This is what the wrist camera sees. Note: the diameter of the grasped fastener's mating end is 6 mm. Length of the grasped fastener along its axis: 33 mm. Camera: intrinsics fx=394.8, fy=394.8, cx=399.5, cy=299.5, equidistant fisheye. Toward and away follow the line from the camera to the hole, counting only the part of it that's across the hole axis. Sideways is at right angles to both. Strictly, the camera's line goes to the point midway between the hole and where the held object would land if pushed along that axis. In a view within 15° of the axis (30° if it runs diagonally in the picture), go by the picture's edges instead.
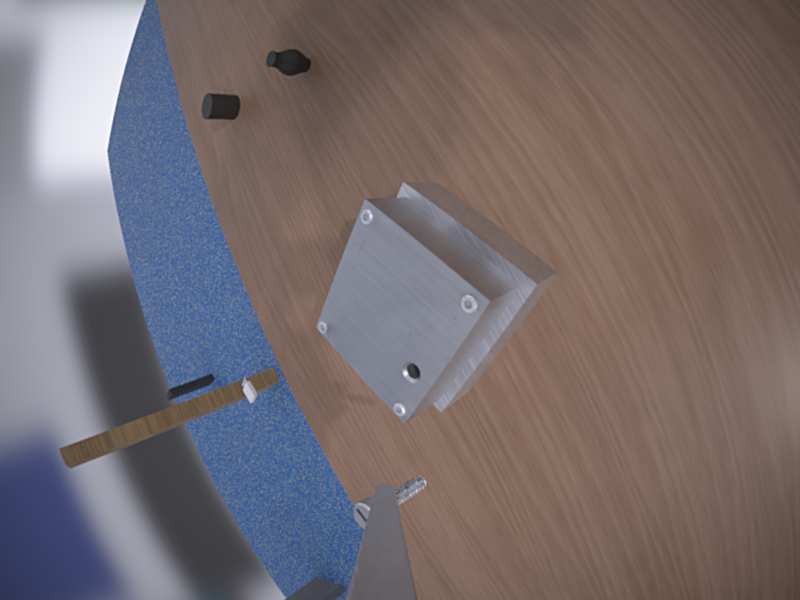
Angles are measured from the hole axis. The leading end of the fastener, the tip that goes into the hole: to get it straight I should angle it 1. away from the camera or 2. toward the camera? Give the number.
2
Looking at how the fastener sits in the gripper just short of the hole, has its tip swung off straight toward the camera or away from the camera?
Its tip has swung 7° away from the camera.
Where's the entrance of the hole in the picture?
(411, 372)
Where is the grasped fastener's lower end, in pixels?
(420, 481)
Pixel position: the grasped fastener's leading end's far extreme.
(415, 484)
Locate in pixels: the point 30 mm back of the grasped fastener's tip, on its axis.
(369, 514)
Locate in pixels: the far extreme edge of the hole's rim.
(407, 376)
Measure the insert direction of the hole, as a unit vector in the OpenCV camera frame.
[0.63, -0.22, 0.74]
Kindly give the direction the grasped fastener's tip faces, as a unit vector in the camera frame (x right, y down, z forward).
[0.63, -0.06, 0.78]
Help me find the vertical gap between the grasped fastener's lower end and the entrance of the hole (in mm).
19.3 mm
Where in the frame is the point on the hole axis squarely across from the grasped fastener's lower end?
(380, 390)
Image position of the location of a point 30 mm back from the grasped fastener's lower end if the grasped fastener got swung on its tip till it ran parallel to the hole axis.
(369, 524)
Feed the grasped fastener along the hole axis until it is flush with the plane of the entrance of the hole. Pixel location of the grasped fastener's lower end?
(446, 458)
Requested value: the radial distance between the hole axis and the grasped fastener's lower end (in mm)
41.5 mm
